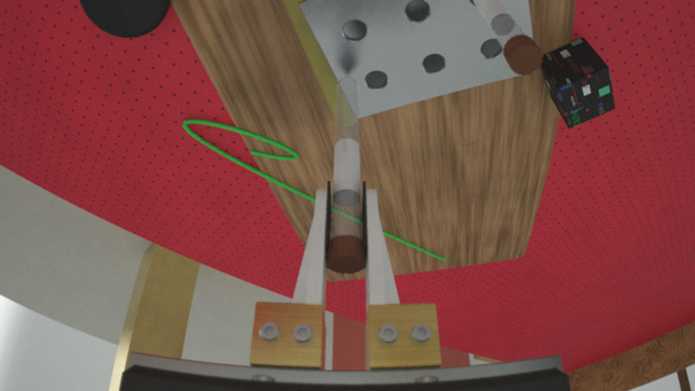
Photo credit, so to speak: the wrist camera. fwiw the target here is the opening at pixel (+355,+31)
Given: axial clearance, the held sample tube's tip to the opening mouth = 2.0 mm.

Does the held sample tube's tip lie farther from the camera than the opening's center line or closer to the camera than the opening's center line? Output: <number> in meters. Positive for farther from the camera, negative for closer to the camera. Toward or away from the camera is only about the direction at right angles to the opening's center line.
+0.022

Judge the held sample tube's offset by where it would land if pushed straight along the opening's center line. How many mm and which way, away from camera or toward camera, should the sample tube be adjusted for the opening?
22 mm toward the camera.

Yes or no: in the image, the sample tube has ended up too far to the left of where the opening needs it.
Yes

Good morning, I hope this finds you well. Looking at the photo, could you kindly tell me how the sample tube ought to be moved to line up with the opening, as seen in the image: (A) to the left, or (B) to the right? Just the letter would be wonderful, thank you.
B
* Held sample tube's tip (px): (347, 76)
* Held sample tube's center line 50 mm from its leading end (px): (347, 153)
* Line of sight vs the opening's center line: 26.7°
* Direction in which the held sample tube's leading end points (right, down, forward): [0.01, -0.78, 0.63]
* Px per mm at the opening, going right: 2.4
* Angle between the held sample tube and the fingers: 0.0°
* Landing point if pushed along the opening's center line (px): (347, 73)
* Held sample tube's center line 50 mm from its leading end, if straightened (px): (347, 153)
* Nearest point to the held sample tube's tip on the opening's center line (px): (355, 33)
